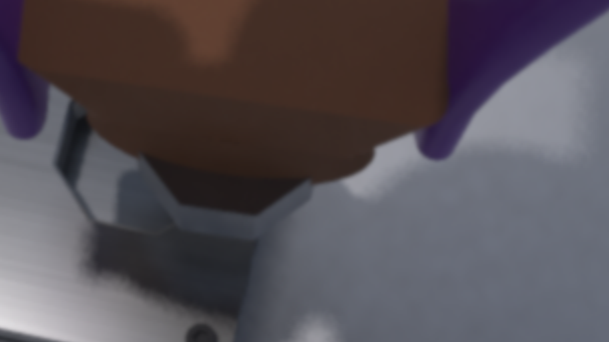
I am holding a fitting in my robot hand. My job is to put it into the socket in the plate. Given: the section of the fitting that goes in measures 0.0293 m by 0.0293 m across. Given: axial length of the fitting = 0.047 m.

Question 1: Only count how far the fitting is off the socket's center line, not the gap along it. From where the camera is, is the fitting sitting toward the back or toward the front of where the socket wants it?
front
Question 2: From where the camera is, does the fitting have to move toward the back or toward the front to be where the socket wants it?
back
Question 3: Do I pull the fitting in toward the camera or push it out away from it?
Push it out away from the camera, 7.2 mm.
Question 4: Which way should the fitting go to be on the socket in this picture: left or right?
left
